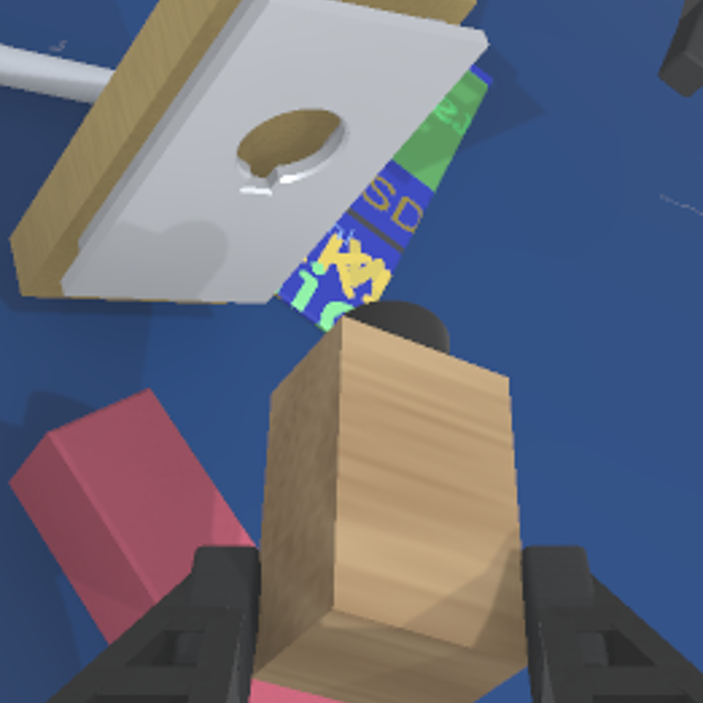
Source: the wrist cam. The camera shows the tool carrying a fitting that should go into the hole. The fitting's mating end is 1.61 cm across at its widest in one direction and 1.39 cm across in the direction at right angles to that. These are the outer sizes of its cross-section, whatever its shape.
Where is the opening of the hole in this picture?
(292, 147)
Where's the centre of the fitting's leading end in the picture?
(389, 336)
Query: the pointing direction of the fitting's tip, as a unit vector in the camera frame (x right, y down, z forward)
[0.00, -0.71, 0.71]
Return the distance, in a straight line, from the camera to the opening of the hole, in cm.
17.9 cm
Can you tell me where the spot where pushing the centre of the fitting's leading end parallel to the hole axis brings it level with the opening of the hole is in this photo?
(311, 123)
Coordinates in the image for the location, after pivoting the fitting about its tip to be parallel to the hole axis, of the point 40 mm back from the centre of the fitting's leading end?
(514, 677)
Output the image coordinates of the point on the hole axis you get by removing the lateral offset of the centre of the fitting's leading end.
(367, 359)
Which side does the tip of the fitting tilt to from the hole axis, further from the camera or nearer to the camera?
further
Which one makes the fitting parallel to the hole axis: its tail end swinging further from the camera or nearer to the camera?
further
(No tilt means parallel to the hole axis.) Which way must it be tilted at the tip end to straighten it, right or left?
left
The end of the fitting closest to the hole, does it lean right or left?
It leans right.
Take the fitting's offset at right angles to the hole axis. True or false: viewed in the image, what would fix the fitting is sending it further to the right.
False
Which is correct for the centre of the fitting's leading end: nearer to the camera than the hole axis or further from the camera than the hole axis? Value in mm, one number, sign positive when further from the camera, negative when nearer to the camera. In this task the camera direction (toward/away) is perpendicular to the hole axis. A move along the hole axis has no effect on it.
-3.7
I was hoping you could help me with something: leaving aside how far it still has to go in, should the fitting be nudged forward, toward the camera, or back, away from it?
back
